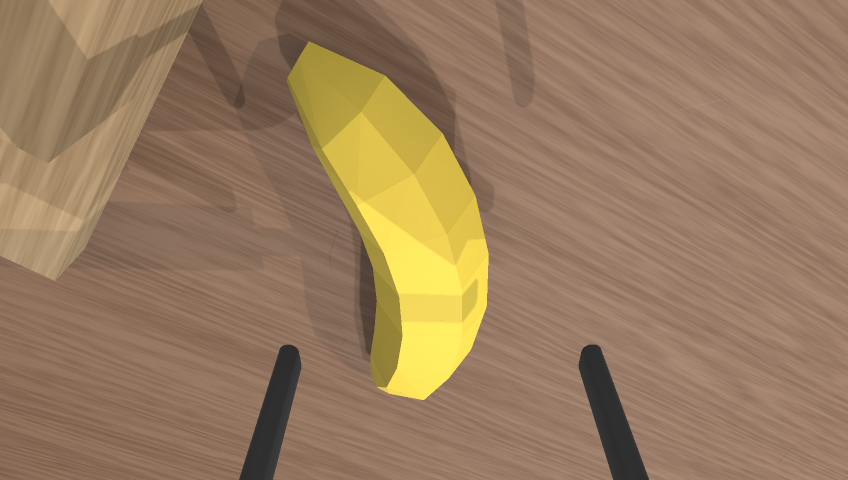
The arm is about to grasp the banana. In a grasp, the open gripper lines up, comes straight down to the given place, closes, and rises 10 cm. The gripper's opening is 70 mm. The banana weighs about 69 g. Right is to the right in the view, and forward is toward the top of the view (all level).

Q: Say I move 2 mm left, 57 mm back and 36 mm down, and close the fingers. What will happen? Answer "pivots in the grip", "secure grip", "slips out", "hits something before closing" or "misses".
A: slips out
